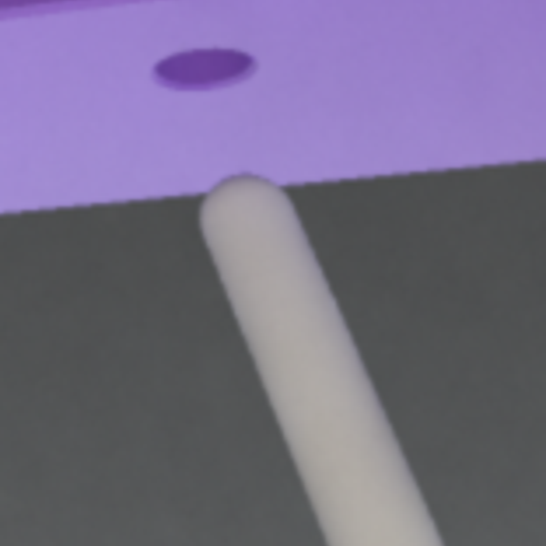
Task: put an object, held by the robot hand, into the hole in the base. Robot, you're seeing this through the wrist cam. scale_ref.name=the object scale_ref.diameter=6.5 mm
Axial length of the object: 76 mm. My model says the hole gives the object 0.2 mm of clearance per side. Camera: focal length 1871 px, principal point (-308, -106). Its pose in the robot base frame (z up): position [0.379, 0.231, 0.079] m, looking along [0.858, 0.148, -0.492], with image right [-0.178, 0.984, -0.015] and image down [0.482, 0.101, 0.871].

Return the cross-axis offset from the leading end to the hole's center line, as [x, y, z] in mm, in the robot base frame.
[-1.6, -1.9, 0.0]
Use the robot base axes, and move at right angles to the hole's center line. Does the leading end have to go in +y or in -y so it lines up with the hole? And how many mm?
-y, 2 mm
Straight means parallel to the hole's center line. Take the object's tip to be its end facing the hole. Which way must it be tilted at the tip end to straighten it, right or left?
right
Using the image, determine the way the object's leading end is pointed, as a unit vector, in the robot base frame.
[0.26, -0.12, -0.96]
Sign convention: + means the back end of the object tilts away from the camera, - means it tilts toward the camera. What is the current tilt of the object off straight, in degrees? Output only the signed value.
-11
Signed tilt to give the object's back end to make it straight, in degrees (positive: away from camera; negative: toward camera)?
+11°
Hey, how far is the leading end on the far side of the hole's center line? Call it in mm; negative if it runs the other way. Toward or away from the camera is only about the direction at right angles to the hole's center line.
2
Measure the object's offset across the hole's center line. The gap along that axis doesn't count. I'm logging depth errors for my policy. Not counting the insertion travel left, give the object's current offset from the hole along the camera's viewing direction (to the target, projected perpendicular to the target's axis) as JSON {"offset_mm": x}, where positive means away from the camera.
{"offset_mm": 2}
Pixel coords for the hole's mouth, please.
(203, 70)
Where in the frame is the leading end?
(231, 182)
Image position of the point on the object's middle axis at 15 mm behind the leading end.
(310, 368)
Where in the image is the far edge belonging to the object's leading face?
(234, 193)
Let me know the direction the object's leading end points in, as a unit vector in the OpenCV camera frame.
[-0.15, -0.72, 0.68]
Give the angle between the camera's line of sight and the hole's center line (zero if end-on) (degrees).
67 degrees
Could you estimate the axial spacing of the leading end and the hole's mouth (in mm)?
8 mm
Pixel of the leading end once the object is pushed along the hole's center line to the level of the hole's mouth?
(218, 81)
